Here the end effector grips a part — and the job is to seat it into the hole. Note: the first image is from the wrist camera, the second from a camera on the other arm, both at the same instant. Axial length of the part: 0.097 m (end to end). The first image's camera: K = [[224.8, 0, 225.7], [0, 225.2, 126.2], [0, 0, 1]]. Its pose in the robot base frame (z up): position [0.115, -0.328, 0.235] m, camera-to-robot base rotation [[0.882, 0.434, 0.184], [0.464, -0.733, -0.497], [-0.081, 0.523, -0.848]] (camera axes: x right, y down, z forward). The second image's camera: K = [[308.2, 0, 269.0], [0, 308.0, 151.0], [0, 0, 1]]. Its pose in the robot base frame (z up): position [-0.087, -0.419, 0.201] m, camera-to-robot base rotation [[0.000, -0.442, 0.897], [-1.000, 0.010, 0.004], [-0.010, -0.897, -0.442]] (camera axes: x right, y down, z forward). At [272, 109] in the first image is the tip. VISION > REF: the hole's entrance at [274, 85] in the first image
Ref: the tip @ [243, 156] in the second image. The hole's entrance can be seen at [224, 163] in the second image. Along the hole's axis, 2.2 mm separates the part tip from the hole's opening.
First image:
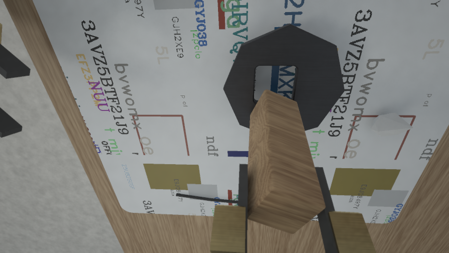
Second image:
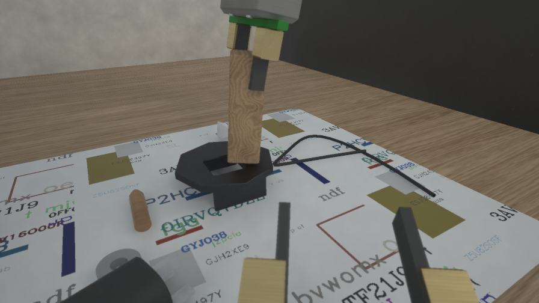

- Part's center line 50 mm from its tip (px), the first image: [276, 149]
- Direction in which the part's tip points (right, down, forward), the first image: [0.11, -0.59, 0.80]
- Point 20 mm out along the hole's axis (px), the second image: [222, 144]
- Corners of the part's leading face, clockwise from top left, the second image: [229, 150], [256, 151], [258, 163], [228, 163]
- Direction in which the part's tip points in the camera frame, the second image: [-0.08, 0.90, 0.43]
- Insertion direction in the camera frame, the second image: [0.01, 0.90, 0.44]
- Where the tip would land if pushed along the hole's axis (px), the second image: [243, 158]
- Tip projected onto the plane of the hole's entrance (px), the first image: [272, 107]
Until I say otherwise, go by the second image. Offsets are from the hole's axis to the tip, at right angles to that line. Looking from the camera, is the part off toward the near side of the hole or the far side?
Far side
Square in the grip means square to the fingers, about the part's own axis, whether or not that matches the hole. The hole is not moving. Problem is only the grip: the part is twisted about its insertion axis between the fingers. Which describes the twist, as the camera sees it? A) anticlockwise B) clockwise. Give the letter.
B
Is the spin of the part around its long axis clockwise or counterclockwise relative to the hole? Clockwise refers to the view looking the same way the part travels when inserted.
Clockwise
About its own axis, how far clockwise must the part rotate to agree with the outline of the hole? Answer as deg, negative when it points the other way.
-23
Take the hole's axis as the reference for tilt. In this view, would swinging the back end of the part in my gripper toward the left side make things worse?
No
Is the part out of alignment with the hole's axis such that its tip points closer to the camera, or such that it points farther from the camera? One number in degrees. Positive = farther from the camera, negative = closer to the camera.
0
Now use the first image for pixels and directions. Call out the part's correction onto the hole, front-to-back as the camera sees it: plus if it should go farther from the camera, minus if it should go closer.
-19 mm
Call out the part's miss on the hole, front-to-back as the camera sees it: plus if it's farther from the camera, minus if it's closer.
+19 mm
